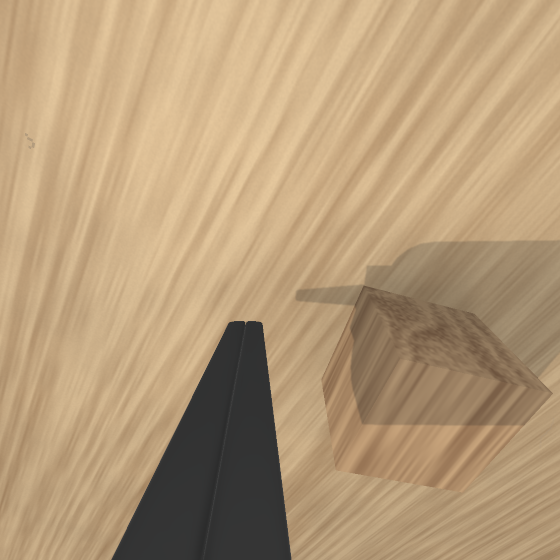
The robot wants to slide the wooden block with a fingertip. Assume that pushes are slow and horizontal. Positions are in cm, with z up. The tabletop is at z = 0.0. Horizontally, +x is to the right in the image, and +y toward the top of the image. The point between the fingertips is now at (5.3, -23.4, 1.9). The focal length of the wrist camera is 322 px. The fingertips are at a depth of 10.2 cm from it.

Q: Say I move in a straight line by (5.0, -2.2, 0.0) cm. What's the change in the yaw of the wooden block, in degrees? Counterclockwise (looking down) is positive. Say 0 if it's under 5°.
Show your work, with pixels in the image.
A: The push goes from (246, 326) to (394, 378).
In the image, it goes mostly right.
The center of mass is at (411, 385).
The push's line passes through the center of mass.
Pushing right, through the center of mass, slides it with almost no turn.
Answer: 0
